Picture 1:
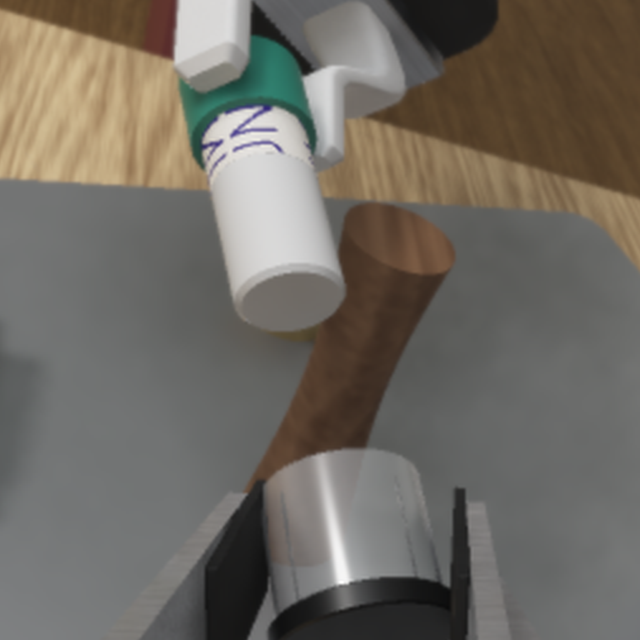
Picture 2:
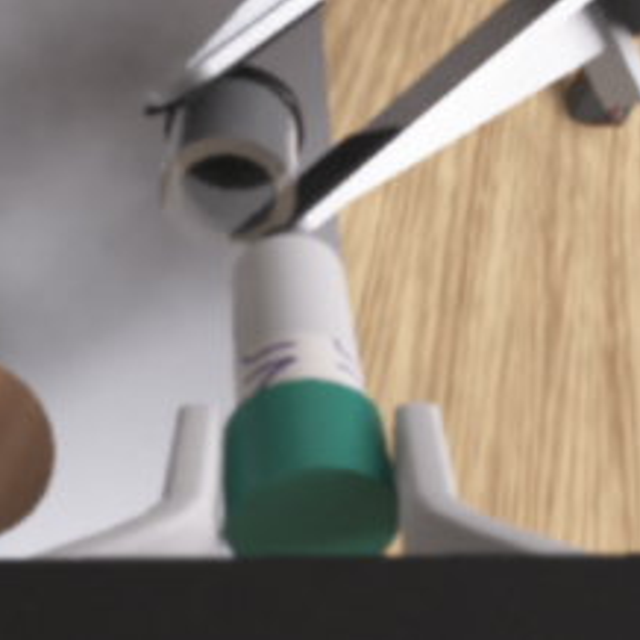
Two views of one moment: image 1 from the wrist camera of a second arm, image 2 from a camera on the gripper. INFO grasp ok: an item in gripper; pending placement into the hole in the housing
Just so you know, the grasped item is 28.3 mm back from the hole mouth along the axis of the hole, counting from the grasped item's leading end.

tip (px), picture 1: (291, 302)
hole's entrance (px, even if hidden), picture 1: (339, 491)
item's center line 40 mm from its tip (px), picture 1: (247, 111)
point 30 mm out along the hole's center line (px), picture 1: (310, 337)
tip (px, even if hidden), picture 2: (286, 275)
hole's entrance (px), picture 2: (227, 195)
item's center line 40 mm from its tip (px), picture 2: (308, 482)
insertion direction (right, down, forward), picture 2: [0.00, -0.56, 0.83]
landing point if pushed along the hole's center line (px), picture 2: (288, 175)
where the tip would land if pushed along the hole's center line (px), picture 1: (319, 455)

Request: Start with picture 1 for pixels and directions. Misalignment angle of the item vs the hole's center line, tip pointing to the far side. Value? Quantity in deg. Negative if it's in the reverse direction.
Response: 4

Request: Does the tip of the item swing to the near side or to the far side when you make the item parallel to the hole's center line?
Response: near side

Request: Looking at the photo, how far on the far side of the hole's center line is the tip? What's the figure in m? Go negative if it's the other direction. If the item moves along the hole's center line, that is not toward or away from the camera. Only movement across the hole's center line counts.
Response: -0.012

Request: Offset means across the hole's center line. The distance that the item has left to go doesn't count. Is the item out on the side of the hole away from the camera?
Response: No

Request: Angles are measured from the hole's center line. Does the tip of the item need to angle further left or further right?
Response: Further left

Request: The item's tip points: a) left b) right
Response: b

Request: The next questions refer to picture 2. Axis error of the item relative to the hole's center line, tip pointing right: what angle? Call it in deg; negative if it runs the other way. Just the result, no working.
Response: -4
